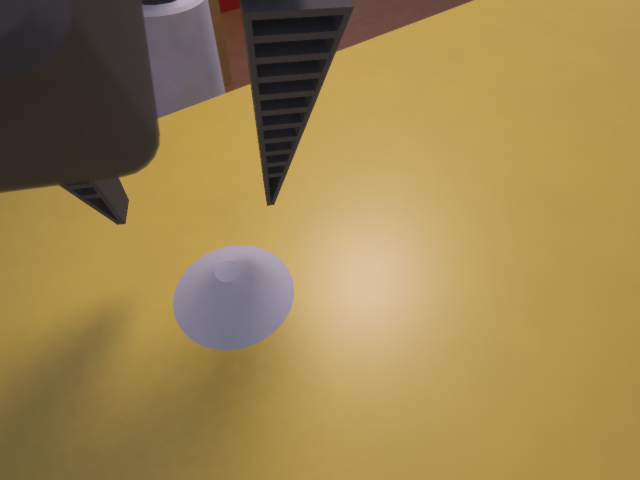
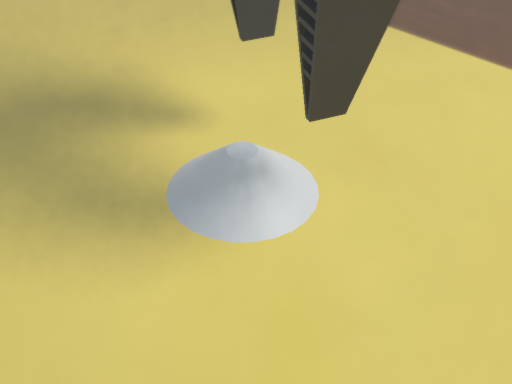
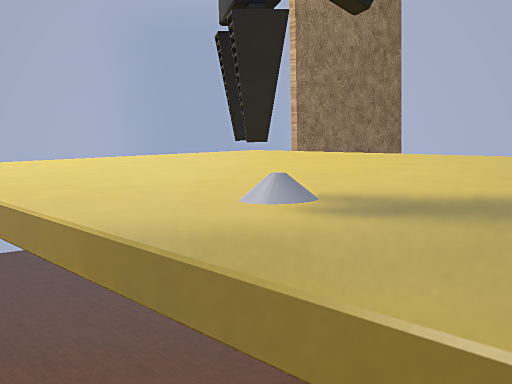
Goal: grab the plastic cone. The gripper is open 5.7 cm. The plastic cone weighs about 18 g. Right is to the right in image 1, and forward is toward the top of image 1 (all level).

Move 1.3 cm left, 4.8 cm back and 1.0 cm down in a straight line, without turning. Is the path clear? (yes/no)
yes
